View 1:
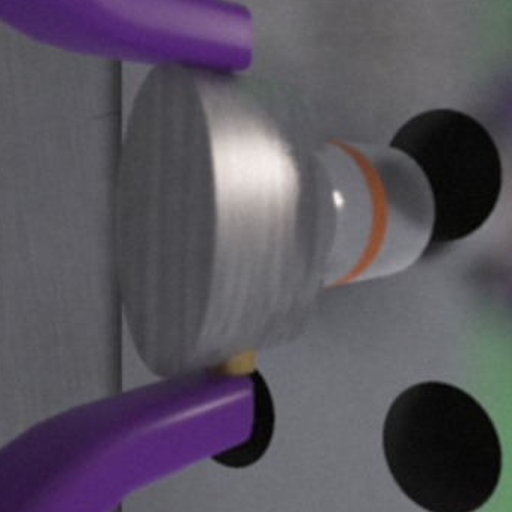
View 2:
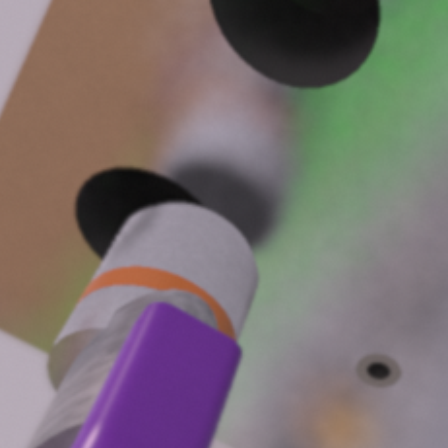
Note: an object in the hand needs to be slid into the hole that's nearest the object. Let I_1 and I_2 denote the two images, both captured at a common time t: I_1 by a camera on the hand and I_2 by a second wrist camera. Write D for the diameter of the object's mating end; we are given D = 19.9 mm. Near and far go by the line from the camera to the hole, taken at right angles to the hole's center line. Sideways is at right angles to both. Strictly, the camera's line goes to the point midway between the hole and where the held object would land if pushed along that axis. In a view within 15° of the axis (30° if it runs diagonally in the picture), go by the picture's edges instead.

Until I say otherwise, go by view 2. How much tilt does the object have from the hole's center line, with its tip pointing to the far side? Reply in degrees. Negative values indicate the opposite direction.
-1
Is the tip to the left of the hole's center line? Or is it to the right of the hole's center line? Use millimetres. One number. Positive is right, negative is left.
+7.3
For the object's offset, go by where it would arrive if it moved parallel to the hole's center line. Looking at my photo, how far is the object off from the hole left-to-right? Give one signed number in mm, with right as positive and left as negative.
+7.3 mm
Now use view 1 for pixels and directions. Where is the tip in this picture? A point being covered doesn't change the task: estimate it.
x=383, y=210
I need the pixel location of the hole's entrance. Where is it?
x=440, y=175
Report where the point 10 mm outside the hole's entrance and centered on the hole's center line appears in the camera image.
x=409, y=175
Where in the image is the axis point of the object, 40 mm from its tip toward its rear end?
x=199, y=217
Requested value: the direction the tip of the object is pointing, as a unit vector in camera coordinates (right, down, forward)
[0.47, 0.02, 0.88]
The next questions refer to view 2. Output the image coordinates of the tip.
x=194, y=255
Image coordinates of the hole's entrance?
x=147, y=230
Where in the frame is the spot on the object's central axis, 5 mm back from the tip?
x=184, y=276
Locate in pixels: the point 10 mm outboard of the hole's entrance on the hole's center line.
x=125, y=269
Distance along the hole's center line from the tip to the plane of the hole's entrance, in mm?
5.8 mm
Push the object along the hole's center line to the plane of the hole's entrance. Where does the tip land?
x=204, y=232
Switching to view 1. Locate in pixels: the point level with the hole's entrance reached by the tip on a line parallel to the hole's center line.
x=402, y=208
